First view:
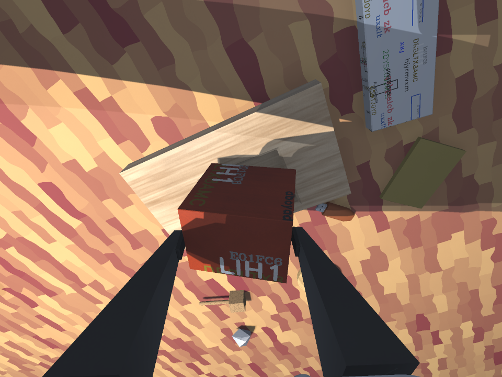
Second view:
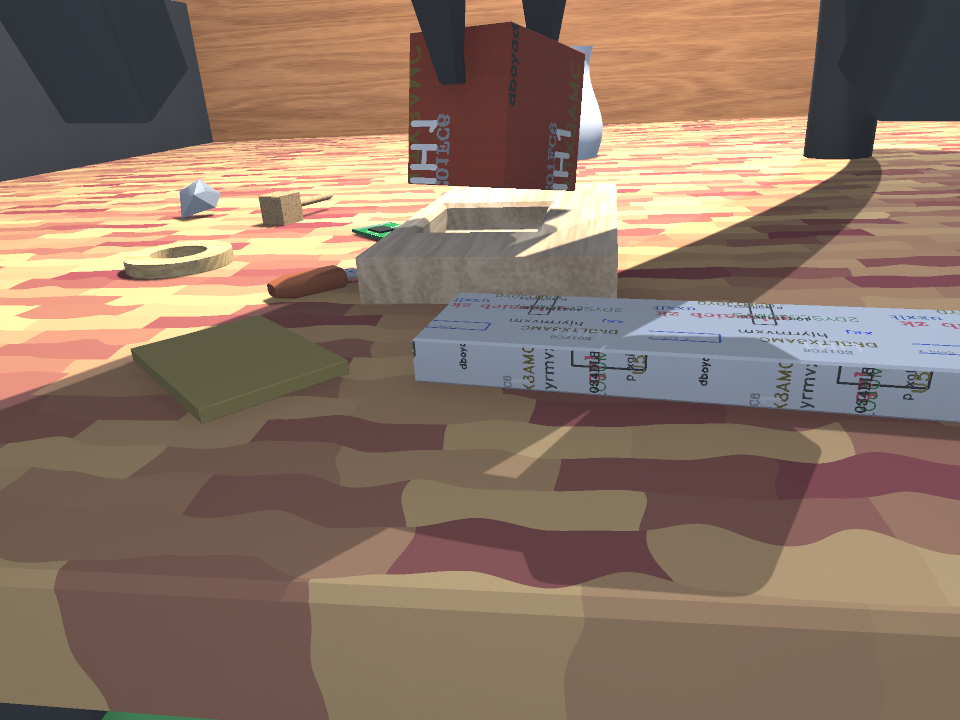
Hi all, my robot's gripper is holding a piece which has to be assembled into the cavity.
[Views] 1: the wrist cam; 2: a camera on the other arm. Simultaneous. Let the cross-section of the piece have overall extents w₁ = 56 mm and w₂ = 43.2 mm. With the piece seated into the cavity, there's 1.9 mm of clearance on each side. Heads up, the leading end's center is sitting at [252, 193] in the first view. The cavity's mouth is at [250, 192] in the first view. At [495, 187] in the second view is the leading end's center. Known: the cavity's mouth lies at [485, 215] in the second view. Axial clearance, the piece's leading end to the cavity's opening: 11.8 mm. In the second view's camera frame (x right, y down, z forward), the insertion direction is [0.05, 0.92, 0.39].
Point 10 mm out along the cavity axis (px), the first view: [250, 199]
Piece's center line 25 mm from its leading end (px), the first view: [245, 215]
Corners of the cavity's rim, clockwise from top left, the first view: [200, 181], [277, 150], [298, 202], [229, 226]
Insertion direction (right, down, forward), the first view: [0.01, -0.52, 0.85]
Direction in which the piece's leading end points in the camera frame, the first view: [0.18, -0.52, 0.84]
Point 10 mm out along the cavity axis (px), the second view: [484, 190]
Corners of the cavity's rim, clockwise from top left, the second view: [410, 231], [446, 203], [549, 201], [535, 230]
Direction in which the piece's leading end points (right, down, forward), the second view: [-0.04, 0.97, 0.25]
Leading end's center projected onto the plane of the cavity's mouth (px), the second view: [496, 217]
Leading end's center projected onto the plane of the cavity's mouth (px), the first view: [252, 185]

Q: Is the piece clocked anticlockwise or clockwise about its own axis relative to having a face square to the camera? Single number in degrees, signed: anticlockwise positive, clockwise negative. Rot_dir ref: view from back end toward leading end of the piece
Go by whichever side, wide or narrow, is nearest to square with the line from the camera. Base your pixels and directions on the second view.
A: -33

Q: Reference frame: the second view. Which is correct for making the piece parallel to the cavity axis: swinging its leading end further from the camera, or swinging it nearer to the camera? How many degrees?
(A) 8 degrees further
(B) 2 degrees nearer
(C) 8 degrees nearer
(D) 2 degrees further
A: A

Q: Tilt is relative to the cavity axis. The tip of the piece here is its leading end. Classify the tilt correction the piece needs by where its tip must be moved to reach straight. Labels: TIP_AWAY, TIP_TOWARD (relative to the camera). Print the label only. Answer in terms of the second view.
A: TIP_AWAY

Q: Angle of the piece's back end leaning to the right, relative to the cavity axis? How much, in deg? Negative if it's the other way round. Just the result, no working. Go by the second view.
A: 5

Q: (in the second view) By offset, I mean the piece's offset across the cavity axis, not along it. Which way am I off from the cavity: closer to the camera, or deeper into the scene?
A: Closer to the camera.

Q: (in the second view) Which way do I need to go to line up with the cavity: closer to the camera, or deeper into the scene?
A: Deeper into the scene.

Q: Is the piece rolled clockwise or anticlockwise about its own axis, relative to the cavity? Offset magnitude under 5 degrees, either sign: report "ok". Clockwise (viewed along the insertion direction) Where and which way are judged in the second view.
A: Clockwise

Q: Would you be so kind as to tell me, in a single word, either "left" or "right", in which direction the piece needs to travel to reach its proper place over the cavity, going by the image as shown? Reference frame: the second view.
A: left

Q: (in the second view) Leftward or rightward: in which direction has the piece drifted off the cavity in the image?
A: Rightward

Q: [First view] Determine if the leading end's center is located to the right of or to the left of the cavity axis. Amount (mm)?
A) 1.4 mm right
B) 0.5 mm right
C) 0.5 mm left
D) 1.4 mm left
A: A

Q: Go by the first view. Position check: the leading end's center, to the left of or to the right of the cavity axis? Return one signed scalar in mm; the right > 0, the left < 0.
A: 1.4

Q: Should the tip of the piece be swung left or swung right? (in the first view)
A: It should be swung left.

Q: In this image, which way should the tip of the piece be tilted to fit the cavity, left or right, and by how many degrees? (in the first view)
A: Left, 10 degrees
